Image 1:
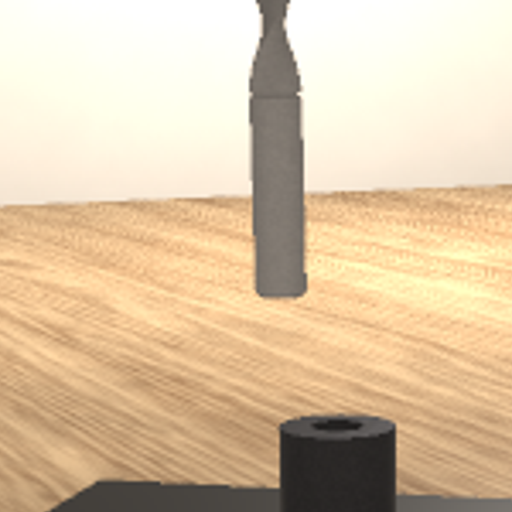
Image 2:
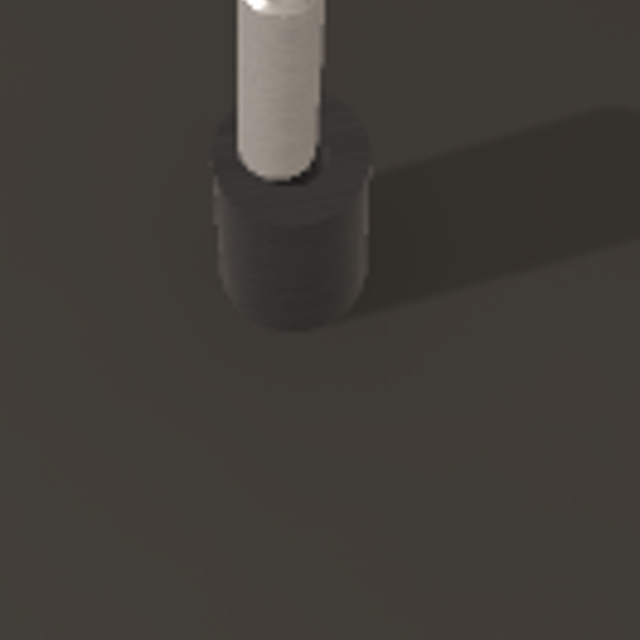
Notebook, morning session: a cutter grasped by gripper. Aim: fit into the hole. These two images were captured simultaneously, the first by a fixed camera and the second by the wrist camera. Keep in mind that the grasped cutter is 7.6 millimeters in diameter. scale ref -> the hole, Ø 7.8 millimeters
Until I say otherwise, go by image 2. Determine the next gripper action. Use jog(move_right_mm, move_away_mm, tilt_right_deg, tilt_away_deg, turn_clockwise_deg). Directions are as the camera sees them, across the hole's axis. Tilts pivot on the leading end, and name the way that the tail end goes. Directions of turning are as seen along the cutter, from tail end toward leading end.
jog(1.4, 9.7, -2, 0, 0)
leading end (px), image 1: (281, 295)
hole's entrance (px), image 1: (337, 425)
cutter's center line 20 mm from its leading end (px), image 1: (277, 160)
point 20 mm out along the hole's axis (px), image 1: (336, 290)
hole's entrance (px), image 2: (291, 154)
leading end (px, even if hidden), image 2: (277, 148)
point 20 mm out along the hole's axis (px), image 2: (289, 54)
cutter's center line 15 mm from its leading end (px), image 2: (279, 66)
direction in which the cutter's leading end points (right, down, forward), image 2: [-0.01, 0.58, 0.82]
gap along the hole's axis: 18.5 mm
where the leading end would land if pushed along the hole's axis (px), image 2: (279, 236)
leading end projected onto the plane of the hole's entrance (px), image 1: (282, 418)
